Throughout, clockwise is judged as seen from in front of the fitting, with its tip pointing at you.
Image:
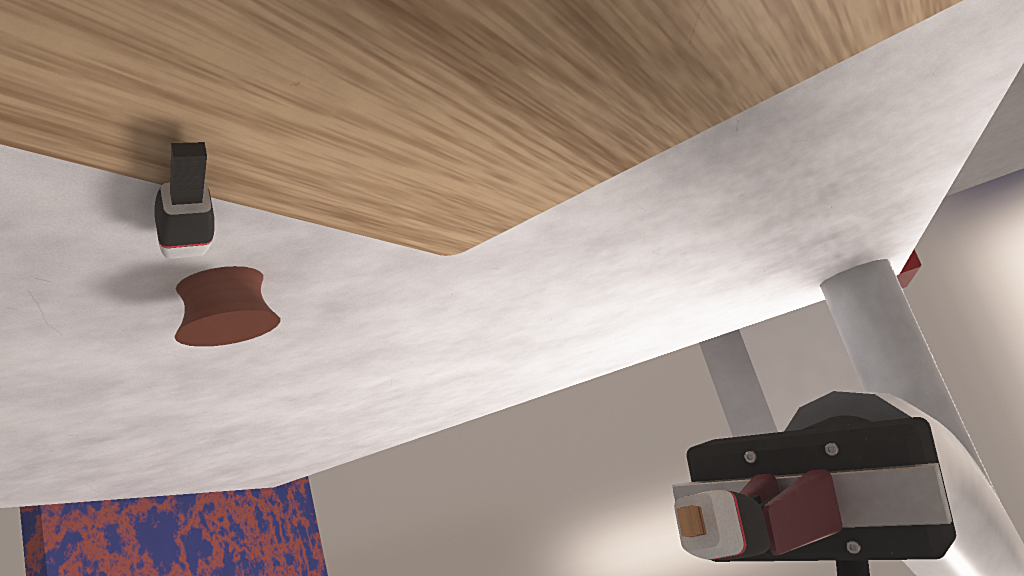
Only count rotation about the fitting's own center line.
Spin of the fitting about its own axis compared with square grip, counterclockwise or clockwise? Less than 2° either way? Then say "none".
counterclockwise
